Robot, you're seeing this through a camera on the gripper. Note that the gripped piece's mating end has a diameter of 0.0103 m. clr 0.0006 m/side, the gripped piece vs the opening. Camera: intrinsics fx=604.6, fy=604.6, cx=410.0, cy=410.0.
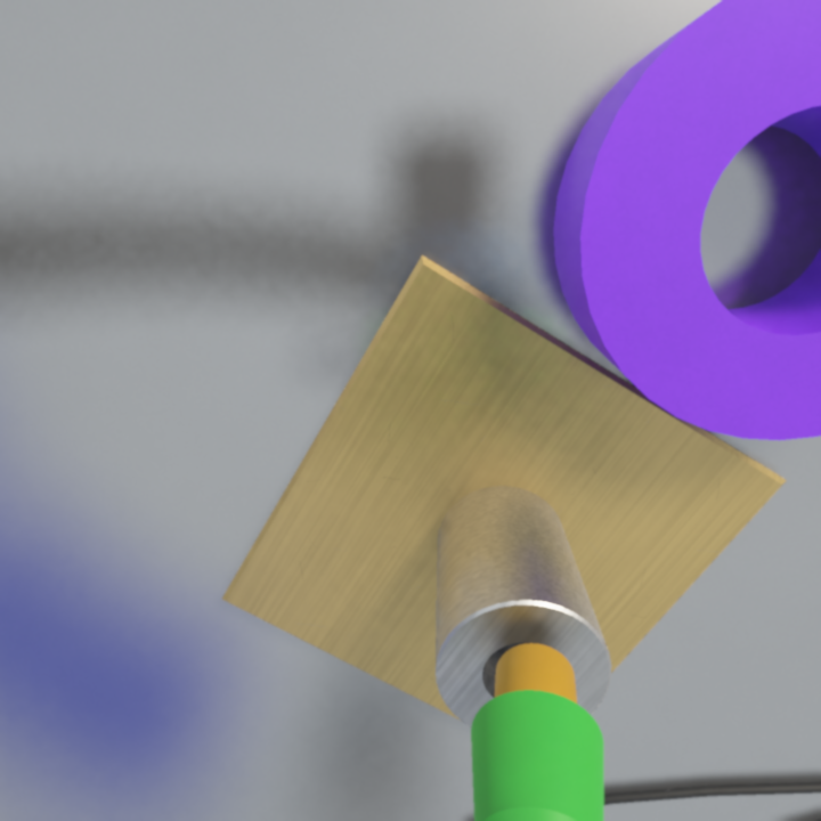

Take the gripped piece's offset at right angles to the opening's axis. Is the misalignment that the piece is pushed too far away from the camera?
No
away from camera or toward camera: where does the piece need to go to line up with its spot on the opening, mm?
away from camera, 3.0 mm
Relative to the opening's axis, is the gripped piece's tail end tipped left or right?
left
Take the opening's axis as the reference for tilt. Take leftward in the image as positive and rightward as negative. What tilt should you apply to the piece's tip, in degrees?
8°
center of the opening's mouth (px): (523, 675)
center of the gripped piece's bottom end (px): (534, 672)
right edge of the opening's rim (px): (563, 670)
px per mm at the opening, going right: 7.1
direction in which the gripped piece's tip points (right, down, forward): [0.18, -0.35, 0.92]
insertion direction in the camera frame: [0.05, -0.33, 0.94]
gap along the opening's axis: 0.0030 m
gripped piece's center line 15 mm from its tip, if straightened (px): (554, 772)
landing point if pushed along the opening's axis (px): (531, 657)
